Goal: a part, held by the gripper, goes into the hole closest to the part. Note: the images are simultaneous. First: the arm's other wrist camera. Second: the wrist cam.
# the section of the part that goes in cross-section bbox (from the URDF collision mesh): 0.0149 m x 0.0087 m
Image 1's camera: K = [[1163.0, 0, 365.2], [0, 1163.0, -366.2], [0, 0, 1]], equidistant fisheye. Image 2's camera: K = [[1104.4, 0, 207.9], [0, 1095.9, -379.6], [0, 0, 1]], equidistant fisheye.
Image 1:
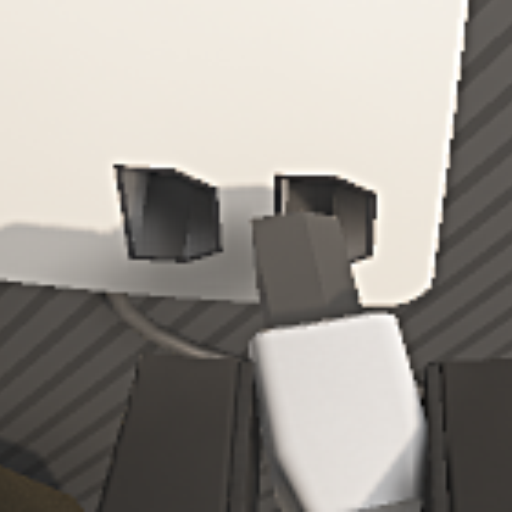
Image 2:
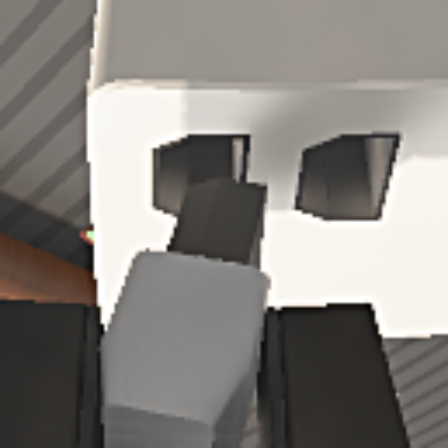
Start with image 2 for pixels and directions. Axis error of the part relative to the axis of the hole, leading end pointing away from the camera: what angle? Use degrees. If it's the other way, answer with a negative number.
+8

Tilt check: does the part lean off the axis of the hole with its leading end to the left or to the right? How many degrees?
Right, 12°

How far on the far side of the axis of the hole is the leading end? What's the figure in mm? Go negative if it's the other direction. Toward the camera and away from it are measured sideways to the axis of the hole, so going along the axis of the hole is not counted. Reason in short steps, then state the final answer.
Image 2: leading end at (225, 222), hole at (198, 180)
Image 1: leading end at (295, 246), hole at (325, 224)
Let g be the gap along the axis, d the offset away from image 2's camera, and s the offset to the right in image 2
s ≈ 2.9 mm
In image 2 it looks 5.0 mm out along the axis: 0.79 g + 0.61 d - 0.01 s = 5.0
In image 1 it looks 2.4 mm out along the axis: 0.79 g - 0.61 d + 0.03 s = 2.4
Solving: g = 4.6 mm, d = 2.2 mm
=> +2.2
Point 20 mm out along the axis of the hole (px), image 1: (322, 380)
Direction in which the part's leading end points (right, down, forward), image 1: [-0.22, -0.50, 0.84]
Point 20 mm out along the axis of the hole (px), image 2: (199, 326)
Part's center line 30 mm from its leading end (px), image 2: (161, 435)
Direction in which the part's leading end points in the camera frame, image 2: [0.21, -0.26, 0.94]
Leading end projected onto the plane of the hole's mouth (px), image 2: (224, 190)
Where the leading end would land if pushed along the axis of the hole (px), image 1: (296, 212)

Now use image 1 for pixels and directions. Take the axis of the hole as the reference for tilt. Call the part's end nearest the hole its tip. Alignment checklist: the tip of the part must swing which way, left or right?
right

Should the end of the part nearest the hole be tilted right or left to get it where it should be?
right
